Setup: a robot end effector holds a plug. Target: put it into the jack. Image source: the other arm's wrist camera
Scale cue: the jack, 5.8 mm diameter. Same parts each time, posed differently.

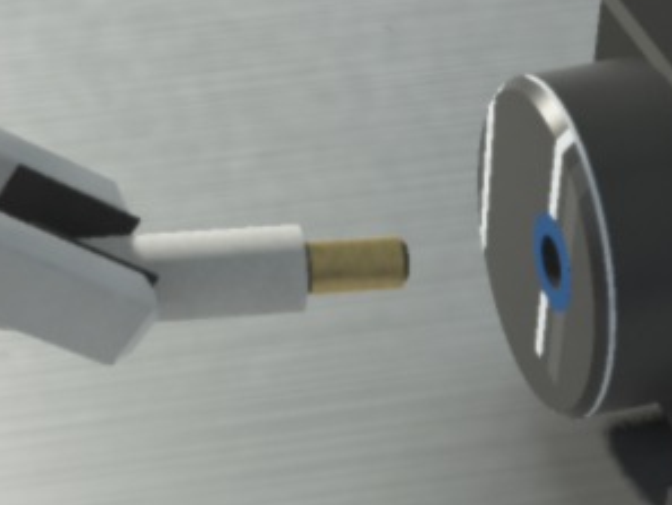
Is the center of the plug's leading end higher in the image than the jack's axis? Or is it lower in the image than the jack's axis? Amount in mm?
Higher, 2.9 mm

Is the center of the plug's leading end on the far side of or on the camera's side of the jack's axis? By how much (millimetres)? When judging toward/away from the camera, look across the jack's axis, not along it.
Camera's side, 2.2 mm

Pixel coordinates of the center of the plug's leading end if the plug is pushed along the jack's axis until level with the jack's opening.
[553, 232]

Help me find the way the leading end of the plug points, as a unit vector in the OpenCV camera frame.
[0.99, -0.08, 0.14]

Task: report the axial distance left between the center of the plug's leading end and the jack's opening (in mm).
16.1 mm

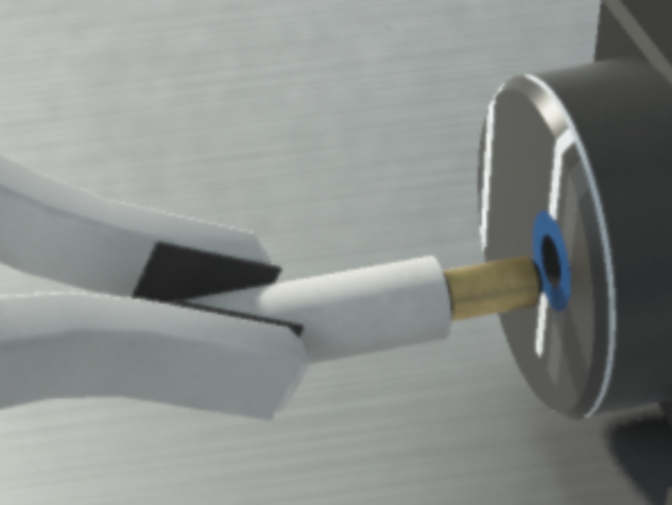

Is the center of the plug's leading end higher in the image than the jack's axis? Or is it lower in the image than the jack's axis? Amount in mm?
Lower, 1.6 mm

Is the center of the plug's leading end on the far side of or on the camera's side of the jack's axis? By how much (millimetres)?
Far side, 0.9 mm

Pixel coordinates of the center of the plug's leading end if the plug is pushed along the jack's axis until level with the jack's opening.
[551, 276]

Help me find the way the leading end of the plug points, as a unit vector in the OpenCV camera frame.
[0.97, -0.19, 0.16]

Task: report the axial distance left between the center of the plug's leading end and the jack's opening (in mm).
1.7 mm

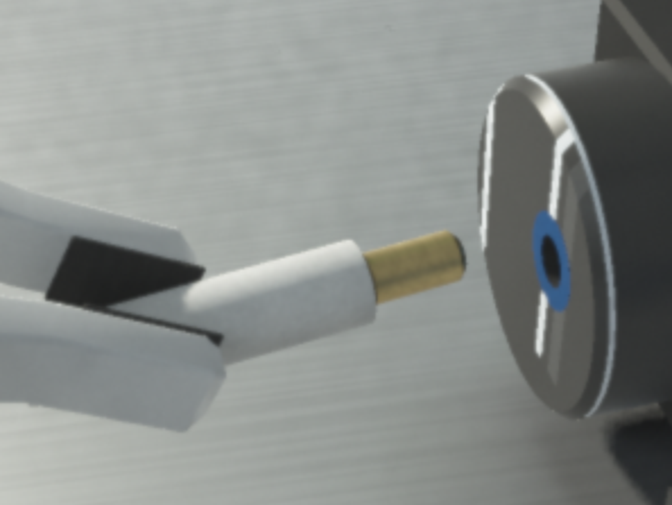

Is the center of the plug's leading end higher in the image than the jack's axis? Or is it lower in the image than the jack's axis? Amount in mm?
Higher, 2.6 mm

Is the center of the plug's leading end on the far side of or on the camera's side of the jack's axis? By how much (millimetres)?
Camera's side, 2.4 mm

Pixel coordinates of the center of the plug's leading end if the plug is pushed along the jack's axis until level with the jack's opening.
[554, 235]

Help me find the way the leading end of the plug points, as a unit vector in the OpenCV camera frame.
[0.94, -0.28, 0.20]

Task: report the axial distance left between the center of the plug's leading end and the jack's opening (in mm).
10.4 mm

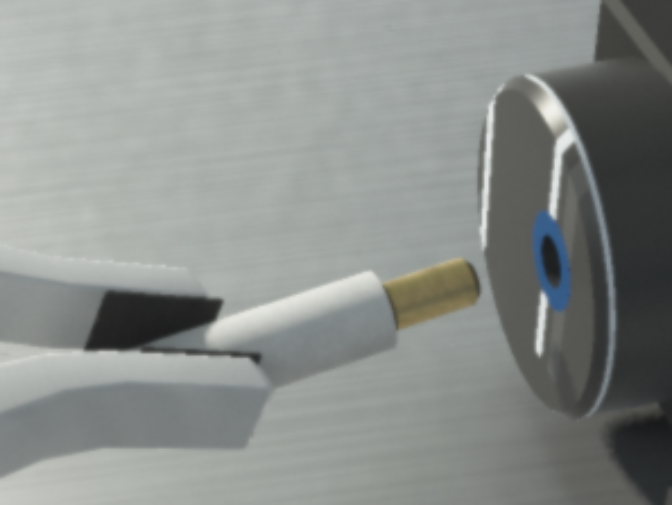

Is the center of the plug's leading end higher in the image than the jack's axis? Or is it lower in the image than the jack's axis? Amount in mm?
Lower, 0.3 mm

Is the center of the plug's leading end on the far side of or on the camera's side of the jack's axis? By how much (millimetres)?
Far side, 7.3 mm

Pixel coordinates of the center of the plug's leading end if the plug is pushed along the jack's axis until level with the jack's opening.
[530, 267]

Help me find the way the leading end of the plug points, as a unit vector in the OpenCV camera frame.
[0.93, -0.32, 0.17]

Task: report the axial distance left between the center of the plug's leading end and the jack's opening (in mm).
6.7 mm

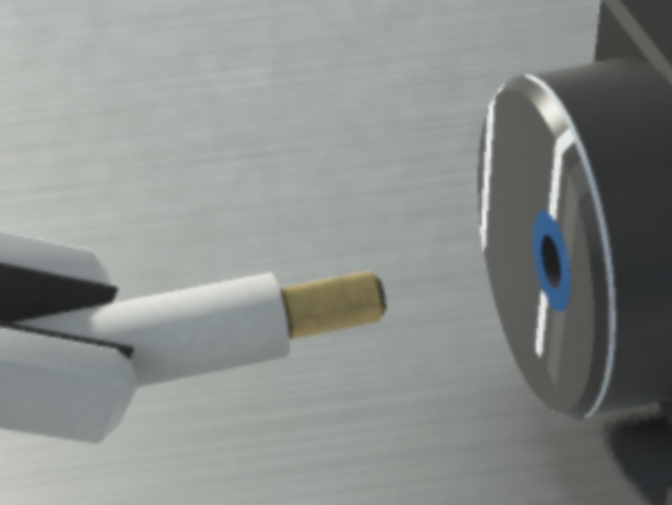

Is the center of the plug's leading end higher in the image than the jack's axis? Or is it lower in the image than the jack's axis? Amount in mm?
0.0 mm

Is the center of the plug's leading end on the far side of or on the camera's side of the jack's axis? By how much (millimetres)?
Far side, 0.1 mm

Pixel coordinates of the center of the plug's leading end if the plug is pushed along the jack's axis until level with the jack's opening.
[551, 261]

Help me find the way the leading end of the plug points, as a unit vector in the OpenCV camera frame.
[0.97, -0.20, 0.15]

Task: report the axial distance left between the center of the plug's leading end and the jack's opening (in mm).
18.7 mm

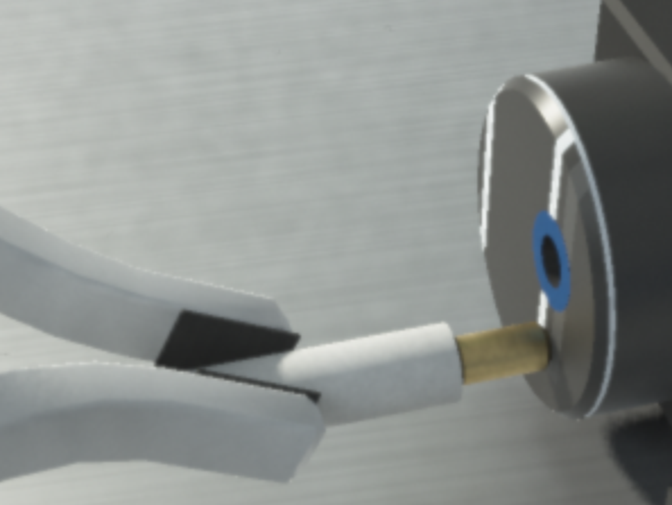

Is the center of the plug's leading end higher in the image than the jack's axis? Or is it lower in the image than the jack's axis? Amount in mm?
Lower, 8.6 mm

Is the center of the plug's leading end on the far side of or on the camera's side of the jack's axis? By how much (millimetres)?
Far side, 6.3 mm

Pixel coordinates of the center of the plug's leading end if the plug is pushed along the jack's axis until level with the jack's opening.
[548, 344]

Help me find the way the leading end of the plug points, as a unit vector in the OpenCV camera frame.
[0.97, -0.19, 0.13]

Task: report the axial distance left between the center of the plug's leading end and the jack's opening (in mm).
0.2 mm

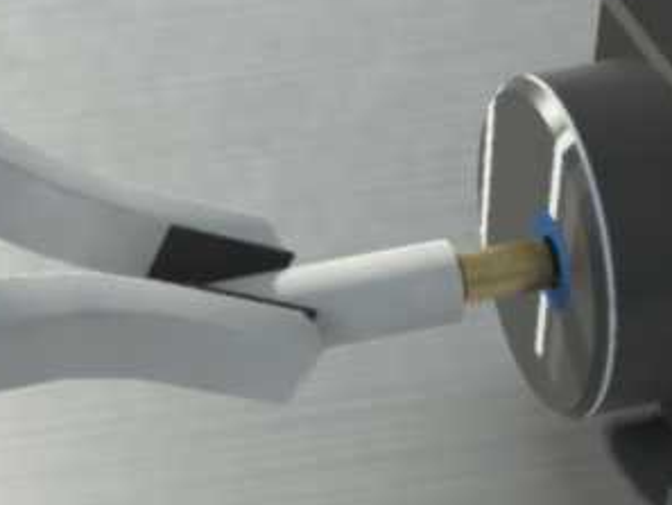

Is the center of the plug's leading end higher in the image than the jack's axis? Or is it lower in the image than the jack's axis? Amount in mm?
0.0 mm

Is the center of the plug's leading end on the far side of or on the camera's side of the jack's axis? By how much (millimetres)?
0.0 mm

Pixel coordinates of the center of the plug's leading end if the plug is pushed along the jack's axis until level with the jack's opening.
[551, 261]

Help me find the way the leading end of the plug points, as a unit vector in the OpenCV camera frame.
[0.97, -0.20, 0.15]

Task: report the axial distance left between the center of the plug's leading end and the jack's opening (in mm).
0.1 mm

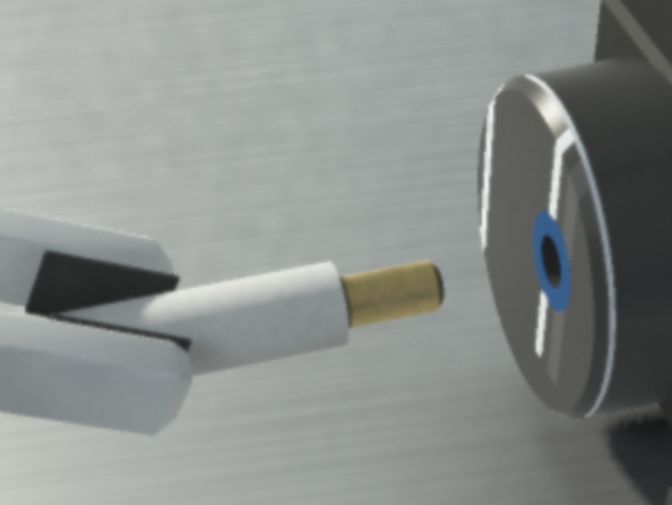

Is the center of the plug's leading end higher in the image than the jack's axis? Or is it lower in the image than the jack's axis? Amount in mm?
Lower, 0.1 mm

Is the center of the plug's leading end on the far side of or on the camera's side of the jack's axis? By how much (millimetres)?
0.0 mm

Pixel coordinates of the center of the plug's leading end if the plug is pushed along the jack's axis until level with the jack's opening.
[551, 262]

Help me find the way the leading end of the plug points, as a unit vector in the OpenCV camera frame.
[0.97, -0.20, 0.15]

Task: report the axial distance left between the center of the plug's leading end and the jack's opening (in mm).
12.5 mm
